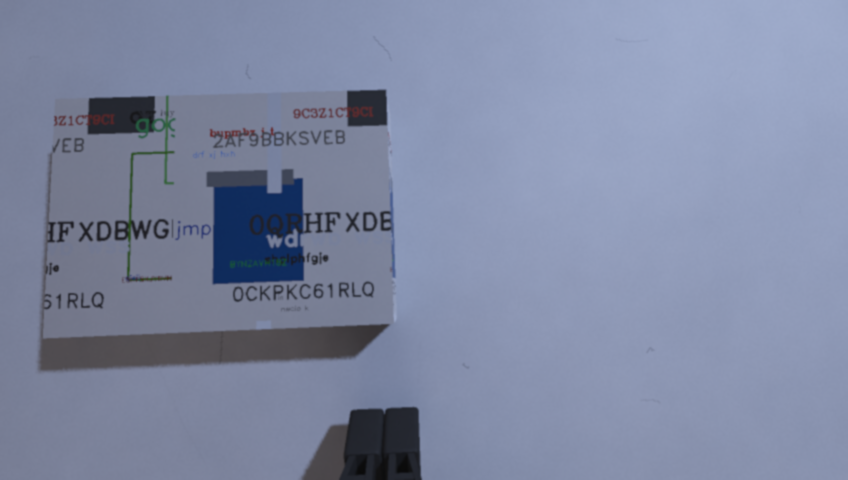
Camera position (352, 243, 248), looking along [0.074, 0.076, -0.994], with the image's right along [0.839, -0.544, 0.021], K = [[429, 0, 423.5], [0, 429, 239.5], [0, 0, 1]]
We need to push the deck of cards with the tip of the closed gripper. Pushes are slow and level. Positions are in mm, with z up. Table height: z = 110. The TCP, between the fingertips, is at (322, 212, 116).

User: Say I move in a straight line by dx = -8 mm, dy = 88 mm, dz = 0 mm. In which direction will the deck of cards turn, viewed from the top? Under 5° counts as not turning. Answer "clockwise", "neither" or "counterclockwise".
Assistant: neither

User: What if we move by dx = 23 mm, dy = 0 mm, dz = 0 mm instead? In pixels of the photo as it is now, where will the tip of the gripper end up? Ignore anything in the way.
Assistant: (451, 387)
